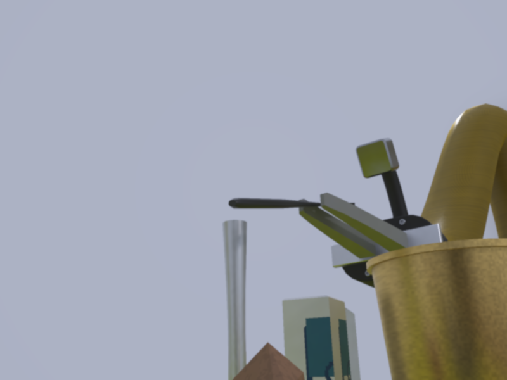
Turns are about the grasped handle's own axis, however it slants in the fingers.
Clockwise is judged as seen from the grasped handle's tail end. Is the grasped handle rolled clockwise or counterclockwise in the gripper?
Counterclockwise
